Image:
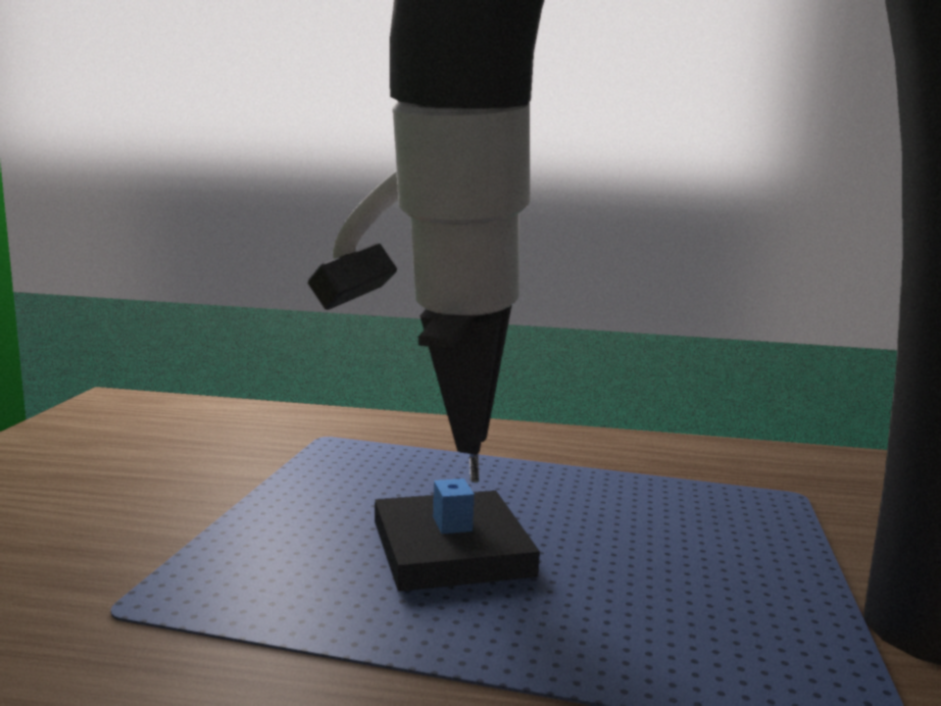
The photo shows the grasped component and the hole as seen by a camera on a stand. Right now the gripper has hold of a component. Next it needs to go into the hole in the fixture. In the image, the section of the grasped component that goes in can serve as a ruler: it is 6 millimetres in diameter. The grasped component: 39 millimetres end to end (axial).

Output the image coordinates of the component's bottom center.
(474, 480)
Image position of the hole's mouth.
(453, 486)
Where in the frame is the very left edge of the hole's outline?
(448, 486)
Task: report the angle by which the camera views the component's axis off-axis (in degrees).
55.7
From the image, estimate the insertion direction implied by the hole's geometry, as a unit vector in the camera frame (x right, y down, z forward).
[-0.04, 0.97, 0.24]
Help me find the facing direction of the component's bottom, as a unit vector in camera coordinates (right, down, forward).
[0.03, 0.90, 0.43]
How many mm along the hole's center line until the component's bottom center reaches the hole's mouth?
4 mm
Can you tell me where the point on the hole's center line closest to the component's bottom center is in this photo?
(453, 481)
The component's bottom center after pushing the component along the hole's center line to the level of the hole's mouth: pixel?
(474, 486)
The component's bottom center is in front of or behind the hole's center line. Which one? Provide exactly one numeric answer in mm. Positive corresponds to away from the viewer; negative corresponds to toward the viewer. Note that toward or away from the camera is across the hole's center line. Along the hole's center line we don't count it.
2
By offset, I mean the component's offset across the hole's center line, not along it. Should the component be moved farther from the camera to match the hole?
No
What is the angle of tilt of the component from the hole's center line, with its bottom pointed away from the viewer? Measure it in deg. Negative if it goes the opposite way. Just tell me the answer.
11.3
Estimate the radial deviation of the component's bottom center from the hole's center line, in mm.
14
